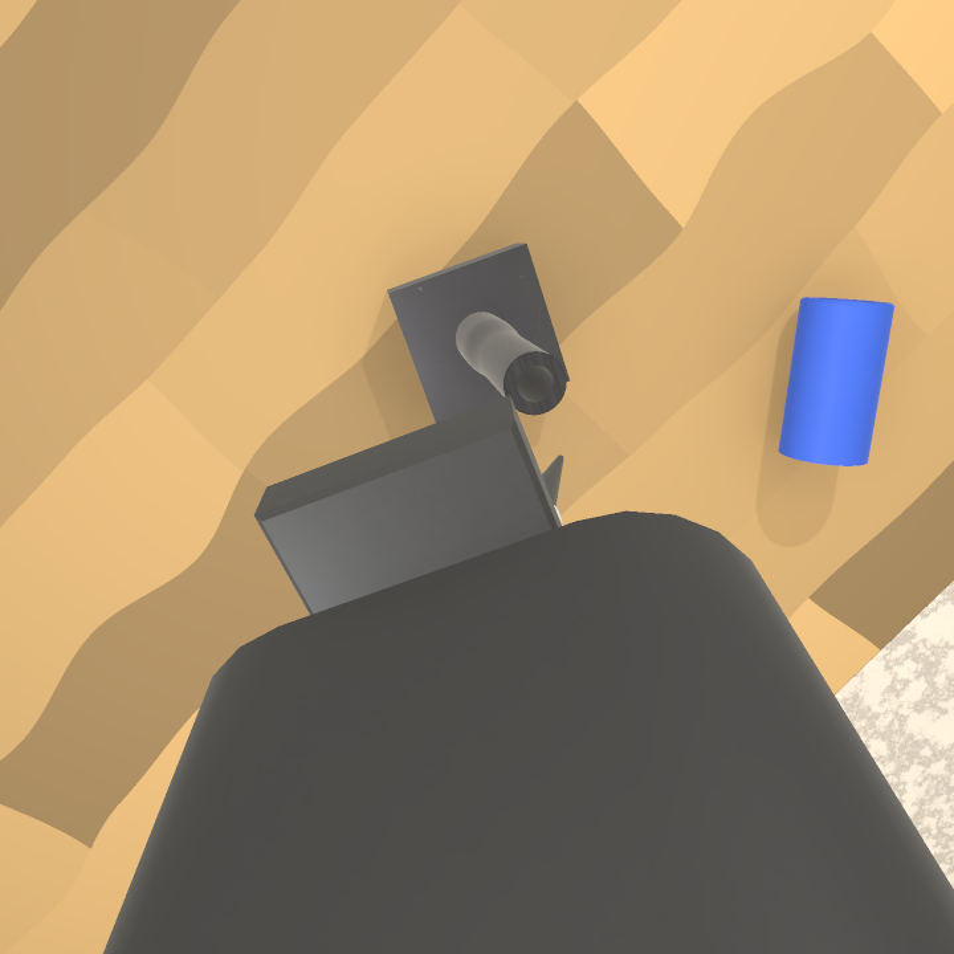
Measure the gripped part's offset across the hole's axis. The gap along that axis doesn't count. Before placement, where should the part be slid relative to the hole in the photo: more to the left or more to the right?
It should be slid more to the left.
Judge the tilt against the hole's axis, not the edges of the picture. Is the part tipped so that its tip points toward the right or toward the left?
Its tip points toward the right.
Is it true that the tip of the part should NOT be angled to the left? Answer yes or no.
no
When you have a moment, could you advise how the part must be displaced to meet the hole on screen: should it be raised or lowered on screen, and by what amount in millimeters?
Raised, 14.9 mm
